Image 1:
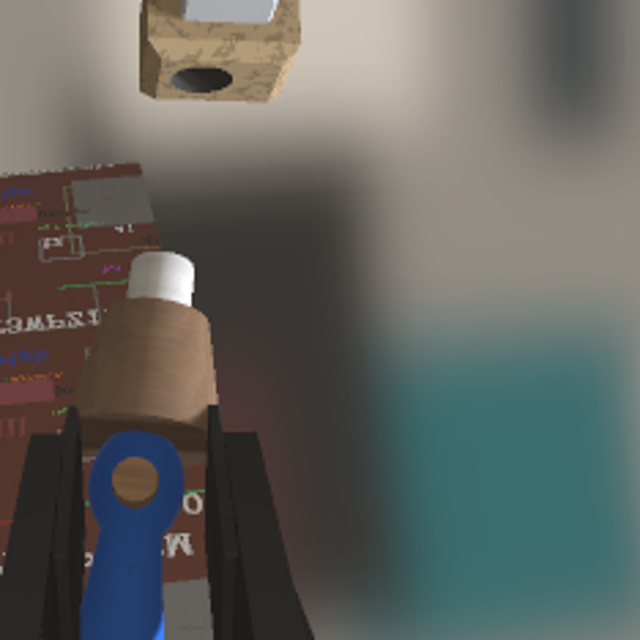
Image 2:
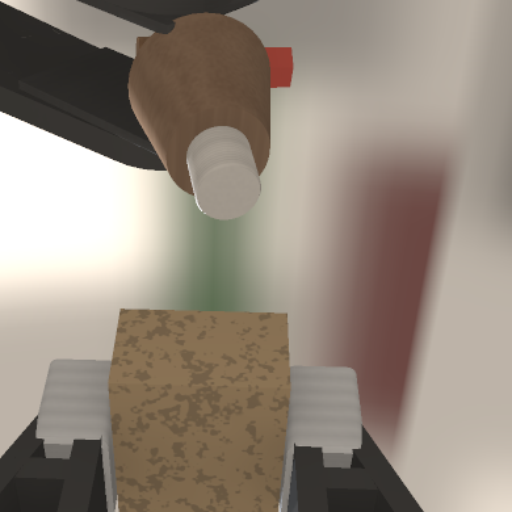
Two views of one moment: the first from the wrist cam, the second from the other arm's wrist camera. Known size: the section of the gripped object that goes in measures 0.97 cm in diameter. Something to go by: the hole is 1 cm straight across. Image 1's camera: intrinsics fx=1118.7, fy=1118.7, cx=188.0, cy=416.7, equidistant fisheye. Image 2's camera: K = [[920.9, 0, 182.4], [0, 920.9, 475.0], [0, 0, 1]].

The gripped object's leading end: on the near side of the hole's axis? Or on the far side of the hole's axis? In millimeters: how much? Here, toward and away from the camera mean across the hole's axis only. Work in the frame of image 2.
near side, 6 mm
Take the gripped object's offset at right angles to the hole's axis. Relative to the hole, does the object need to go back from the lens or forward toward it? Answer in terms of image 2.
Back from the lens, 6 mm.
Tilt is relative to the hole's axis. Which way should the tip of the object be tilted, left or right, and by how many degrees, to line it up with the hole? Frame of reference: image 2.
Left, 11 degrees
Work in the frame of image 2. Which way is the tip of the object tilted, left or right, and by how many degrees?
Right, 11 degrees
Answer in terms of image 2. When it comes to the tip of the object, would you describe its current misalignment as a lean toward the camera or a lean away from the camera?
Away
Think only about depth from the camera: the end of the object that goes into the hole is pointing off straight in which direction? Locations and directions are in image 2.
Away from the camera
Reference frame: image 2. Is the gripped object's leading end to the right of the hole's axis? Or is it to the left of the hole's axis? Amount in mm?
right, 3 mm
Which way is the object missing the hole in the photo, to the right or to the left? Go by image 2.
It's missing it to the right.
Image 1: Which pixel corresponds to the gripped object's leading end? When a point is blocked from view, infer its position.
[163, 265]
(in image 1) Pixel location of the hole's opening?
[201, 79]
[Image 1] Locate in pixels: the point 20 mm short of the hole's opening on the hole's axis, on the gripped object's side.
[204, 196]
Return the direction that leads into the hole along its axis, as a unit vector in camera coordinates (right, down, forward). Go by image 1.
[-0.02, -0.99, 0.14]
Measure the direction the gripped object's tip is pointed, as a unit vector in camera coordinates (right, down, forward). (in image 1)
[0.10, -0.94, 0.34]
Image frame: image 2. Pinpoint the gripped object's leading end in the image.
[228, 193]
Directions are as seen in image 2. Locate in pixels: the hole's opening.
[199, 359]
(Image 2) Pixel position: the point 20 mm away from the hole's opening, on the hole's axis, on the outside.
[204, 270]
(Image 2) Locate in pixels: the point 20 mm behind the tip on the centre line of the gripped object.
[207, 114]
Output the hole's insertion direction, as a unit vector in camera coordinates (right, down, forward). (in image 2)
[-0.05, 0.72, -0.69]
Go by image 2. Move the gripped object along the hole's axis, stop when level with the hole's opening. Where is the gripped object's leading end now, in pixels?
[224, 320]
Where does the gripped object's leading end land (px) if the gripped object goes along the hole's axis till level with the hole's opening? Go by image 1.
[161, 86]
